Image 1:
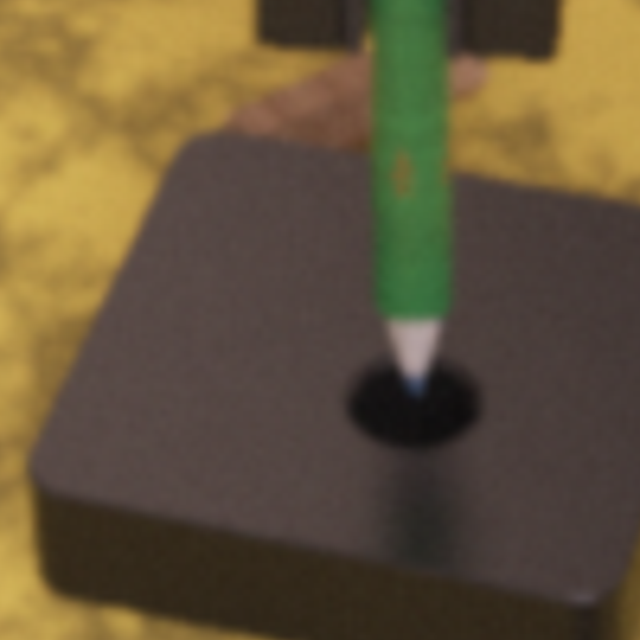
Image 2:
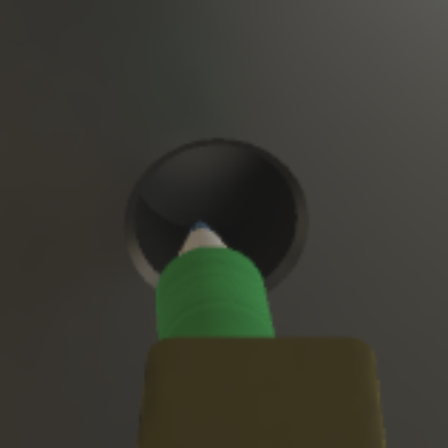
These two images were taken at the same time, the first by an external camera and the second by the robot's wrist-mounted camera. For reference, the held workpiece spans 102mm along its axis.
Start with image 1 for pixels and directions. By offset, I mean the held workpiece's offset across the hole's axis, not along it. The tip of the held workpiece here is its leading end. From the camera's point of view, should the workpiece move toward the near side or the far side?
Toward the near side.
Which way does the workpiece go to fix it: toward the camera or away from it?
Toward the camera, 2.0 mm.
